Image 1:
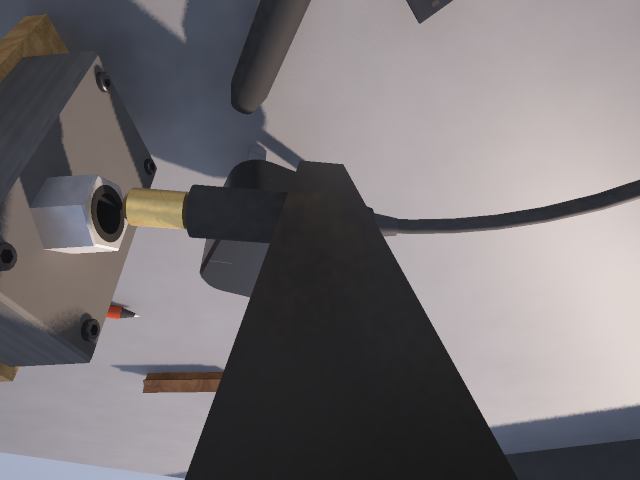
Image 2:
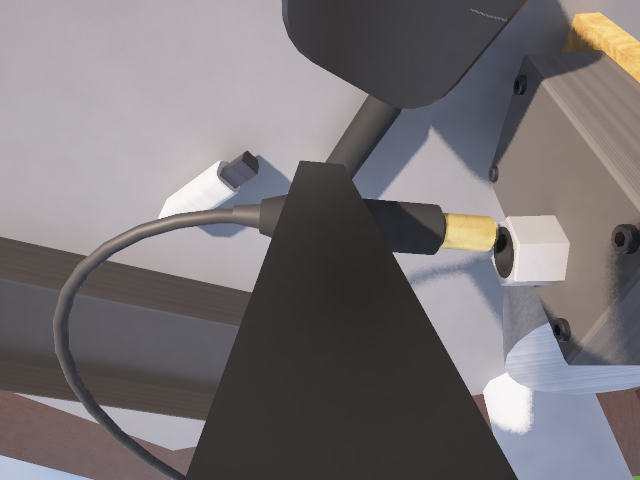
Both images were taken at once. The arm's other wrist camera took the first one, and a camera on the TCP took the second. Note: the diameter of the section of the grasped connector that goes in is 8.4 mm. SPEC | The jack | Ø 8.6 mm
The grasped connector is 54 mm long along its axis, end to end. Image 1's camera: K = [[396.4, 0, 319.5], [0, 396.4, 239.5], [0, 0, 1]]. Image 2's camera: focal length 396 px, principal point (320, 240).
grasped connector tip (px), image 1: (127, 206)
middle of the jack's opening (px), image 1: (108, 213)
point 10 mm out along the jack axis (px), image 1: (155, 210)
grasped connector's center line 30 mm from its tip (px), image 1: (265, 216)
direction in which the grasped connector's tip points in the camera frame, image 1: [-0.99, -0.07, -0.08]
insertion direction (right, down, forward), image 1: [-1.00, 0.06, 0.04]
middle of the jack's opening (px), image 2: (503, 252)
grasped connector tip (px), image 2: (491, 234)
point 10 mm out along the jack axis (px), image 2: (459, 253)
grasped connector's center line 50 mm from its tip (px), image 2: (278, 217)
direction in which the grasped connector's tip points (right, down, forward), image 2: [0.99, 0.07, 0.08]
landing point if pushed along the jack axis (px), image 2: (500, 234)
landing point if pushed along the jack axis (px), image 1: (118, 206)
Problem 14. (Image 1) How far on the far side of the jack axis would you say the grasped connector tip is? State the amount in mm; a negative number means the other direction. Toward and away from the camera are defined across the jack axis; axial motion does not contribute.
4.2
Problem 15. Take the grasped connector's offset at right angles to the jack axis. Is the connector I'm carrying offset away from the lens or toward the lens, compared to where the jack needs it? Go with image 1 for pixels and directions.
It's offset away from the lens.
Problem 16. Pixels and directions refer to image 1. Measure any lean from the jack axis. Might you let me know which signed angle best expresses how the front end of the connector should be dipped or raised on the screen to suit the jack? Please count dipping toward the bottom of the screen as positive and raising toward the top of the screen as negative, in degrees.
+9°
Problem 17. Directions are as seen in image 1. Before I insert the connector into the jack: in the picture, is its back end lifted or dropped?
Dropped
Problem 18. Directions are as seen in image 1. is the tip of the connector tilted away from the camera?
no
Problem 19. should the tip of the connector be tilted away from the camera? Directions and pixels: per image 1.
yes
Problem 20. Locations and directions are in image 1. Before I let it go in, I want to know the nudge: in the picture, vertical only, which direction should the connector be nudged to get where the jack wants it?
Down
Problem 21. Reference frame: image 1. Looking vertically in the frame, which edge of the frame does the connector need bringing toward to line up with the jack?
The bottom edge
